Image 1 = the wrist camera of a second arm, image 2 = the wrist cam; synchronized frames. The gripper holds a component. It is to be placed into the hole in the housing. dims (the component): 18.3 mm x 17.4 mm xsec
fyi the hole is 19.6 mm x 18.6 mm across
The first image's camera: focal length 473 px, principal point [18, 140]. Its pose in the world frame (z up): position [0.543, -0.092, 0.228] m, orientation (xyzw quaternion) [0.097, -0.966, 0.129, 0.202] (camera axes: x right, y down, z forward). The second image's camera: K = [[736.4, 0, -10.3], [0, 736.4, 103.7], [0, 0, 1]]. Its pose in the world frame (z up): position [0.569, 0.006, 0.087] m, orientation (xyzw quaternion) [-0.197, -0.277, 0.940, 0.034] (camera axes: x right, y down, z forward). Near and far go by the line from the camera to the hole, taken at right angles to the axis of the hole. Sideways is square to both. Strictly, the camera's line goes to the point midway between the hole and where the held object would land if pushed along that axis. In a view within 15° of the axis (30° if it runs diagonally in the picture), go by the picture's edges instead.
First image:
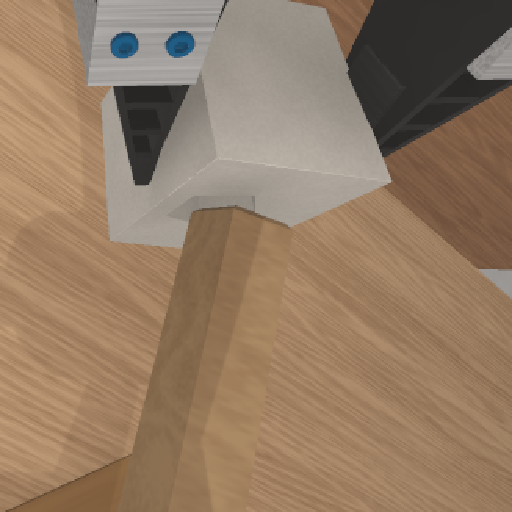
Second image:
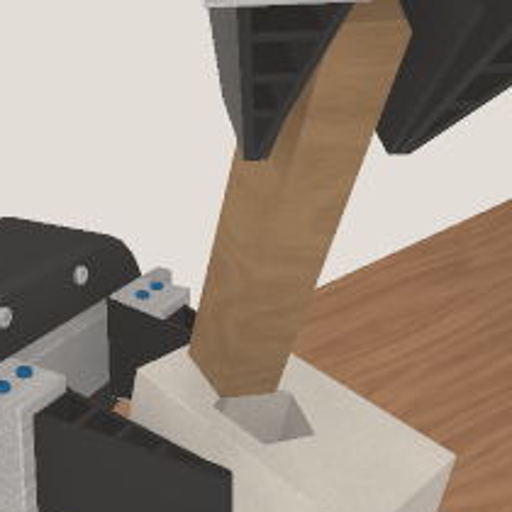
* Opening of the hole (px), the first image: [213, 210]
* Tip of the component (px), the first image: [242, 220]
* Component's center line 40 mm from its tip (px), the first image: [197, 437]
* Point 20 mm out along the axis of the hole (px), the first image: [230, 305]
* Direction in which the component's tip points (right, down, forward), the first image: [0.35, -0.88, 0.33]
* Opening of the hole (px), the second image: [262, 410]
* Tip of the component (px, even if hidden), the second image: [233, 365]
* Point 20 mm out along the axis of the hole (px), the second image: [283, 326]
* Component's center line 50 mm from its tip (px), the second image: [284, 195]
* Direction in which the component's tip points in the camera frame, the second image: [0.03, 0.79, 0.61]
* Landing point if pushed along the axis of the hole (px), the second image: [228, 385]
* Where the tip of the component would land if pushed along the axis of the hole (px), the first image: [237, 196]

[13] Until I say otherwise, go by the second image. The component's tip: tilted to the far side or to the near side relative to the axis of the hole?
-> Far side

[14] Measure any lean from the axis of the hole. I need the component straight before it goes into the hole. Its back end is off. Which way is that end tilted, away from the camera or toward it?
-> Toward the camera.

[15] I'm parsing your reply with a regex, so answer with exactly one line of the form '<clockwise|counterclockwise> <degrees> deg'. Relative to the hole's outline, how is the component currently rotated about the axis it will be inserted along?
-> clockwise 12 deg

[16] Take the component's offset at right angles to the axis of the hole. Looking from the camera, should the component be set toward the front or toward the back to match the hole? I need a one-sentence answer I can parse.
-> It should be set toward the front.

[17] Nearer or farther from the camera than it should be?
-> farther

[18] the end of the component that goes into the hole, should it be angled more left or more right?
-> right

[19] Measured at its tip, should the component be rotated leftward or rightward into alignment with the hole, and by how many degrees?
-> Rightward, 3°
